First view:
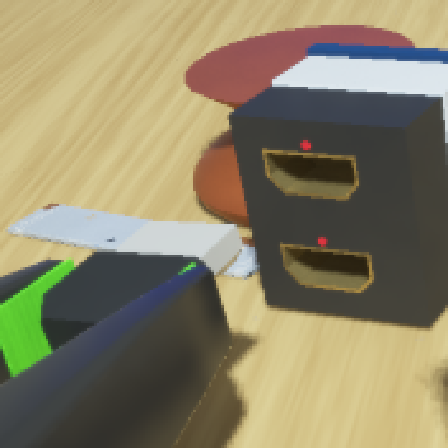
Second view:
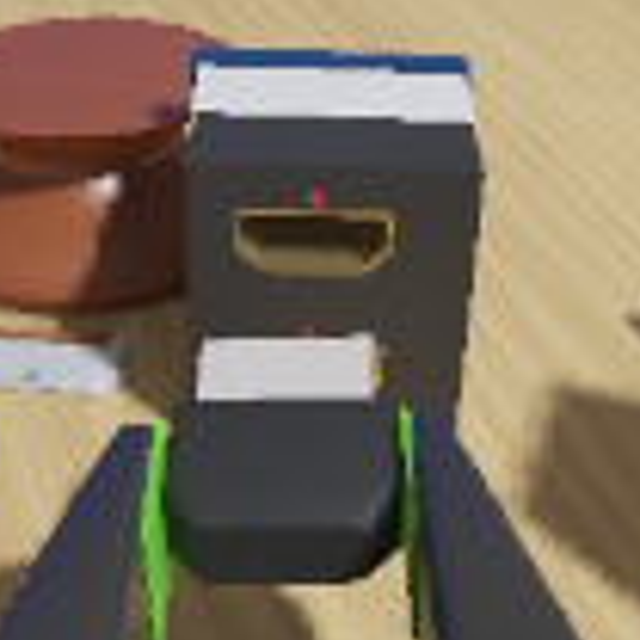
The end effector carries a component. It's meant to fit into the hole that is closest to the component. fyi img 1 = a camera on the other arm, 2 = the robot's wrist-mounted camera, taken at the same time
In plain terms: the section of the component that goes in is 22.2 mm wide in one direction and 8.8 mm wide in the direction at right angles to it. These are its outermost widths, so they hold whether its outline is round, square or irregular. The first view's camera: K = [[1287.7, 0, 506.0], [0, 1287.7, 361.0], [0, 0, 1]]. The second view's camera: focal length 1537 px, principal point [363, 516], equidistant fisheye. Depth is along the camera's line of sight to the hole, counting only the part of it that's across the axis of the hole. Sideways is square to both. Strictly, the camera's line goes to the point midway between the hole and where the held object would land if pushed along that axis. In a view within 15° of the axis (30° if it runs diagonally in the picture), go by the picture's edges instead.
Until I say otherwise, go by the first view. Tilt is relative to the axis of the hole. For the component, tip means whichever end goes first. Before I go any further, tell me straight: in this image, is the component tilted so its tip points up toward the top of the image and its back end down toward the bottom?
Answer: Yes
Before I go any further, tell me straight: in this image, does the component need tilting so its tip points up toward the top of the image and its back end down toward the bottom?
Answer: No
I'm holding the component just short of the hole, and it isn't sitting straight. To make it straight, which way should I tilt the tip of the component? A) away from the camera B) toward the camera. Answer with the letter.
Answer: A
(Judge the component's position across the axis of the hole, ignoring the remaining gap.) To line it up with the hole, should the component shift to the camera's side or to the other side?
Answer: the camera's side
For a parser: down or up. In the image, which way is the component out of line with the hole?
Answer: up
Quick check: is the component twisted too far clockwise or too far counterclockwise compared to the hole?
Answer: counterclockwise
